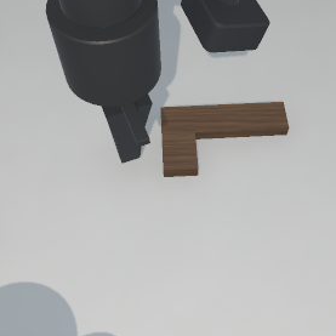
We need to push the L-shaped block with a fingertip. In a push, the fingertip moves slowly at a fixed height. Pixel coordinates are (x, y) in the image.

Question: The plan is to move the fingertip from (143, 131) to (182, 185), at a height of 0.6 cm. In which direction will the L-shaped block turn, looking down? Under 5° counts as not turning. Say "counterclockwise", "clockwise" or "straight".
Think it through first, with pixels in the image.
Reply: In the image, it goes mostly down.
The center of mass is at (213, 129).
The push's line passes left of the center of mass.
Pushing down, left of the center of mass, turns it counterclockwise.
Answer: counterclockwise
